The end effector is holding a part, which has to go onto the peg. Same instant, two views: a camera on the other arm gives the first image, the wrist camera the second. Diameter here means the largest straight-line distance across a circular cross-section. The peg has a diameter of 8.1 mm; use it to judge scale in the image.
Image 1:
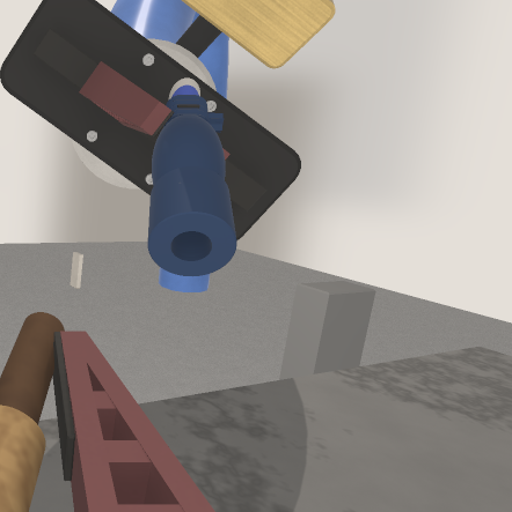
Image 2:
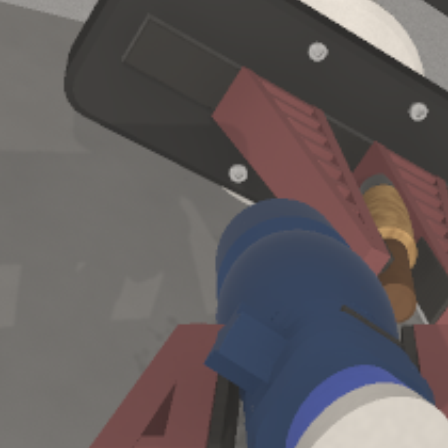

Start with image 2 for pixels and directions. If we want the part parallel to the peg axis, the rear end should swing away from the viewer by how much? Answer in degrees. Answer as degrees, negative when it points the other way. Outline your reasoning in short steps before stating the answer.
Leading end at [279, 260]
50 mm back along its center line: [317, 359]
If it were straight, that would be at [242, 447]
The difference has a component of 82.4 px toward the viewer
At about 9.36 px/mm, that's 82.4 / 9.36 = 8.8 mm
Its rear end leans asin(8.8 / 50) = 10° that way, so its leading end points away from the viewer
Answer: 10
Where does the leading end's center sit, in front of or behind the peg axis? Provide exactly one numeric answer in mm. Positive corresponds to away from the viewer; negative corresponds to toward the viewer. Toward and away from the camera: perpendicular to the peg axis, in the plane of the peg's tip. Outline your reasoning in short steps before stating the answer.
Image 2: leading end at [279, 260], peg at [395, 305]
Image 1: leading end at [191, 246], peg at [44, 326]
Let g be the gap along the axis, d the offset away from image 2's camera, and s the offset to the right in image 2
s ≈ -19.3 mm
In image 2 it looks -8.5 mm out along the axis: 0.41 g + 0.91 d + 0.12 s = -8.5
In image 1 it looks 28.3 mm out along the axis: 0.61 g - 0.75 d + 0.25 s = 28.3
Solving: g = 29.6 mm, d = -20.1 mm
Answer: -20.1
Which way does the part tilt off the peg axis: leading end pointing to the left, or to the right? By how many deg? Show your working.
Leading end at [279, 260]
50 mm back along its center line: [317, 359]
If it were straight, that would be at [242, 447]
The difference has a component of 74.5 px to the right
At about 10.36 px/mm, that's 74.5 / 10.36 = 7.2 mm
Its rear end leans asin(7.2 / 50) = 8° that way, so its leading end points to the left
Answer: left, 8°
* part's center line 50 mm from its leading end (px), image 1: [186, 140]
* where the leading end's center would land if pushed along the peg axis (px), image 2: [291, 201]
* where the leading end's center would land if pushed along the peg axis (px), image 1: [198, 322]
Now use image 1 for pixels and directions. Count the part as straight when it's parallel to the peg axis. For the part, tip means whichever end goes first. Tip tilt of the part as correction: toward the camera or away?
As correction, the tip should be tilted 13° toward the camera.
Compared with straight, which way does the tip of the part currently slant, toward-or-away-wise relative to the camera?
Away from the camera
